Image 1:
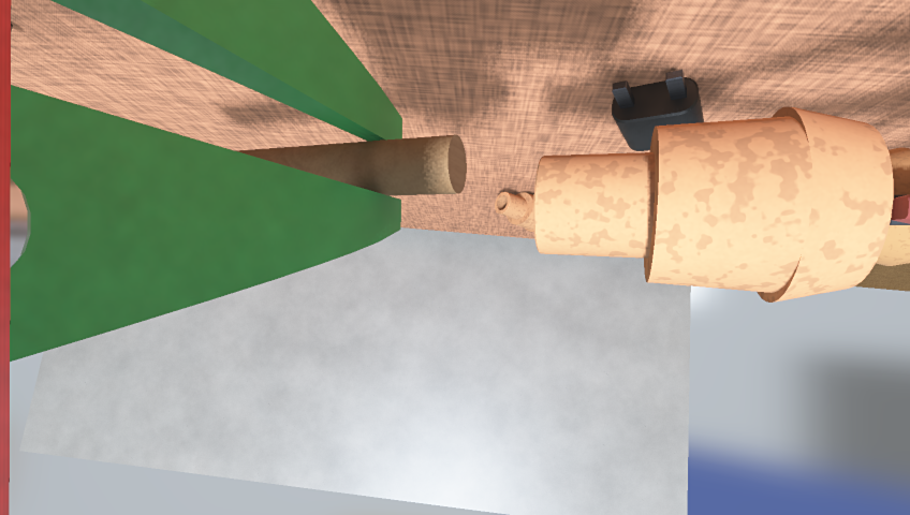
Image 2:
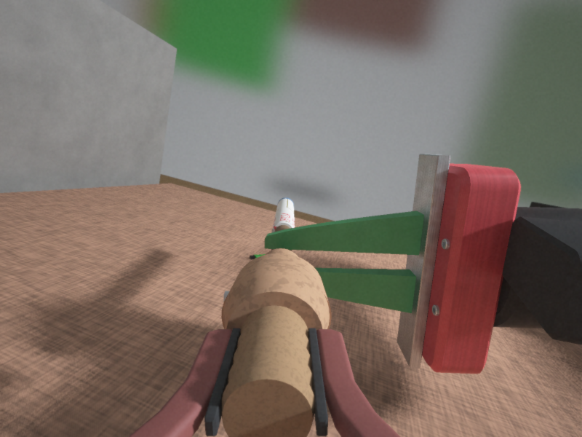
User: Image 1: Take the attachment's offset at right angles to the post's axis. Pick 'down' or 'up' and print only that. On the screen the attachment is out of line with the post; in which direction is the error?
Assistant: down

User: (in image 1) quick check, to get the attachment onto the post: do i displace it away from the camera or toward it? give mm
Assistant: away from the camera, 2.2 mm
